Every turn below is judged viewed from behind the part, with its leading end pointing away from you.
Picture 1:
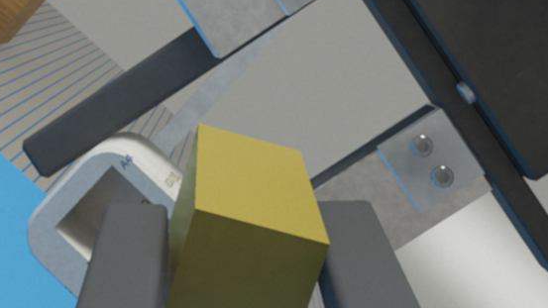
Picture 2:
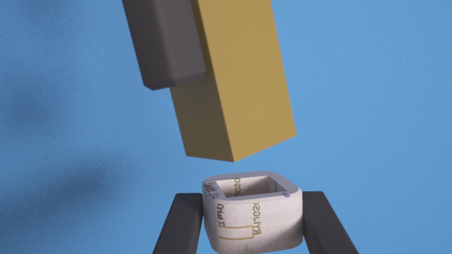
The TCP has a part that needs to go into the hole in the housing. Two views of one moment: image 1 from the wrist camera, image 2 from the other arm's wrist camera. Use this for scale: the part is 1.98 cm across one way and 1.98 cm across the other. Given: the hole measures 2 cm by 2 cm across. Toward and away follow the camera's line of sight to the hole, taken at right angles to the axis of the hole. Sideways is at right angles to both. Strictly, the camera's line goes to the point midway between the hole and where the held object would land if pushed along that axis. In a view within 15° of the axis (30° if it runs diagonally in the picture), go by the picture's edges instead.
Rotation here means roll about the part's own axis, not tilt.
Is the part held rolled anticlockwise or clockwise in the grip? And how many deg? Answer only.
clockwise, 17.2°
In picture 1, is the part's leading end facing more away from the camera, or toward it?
away
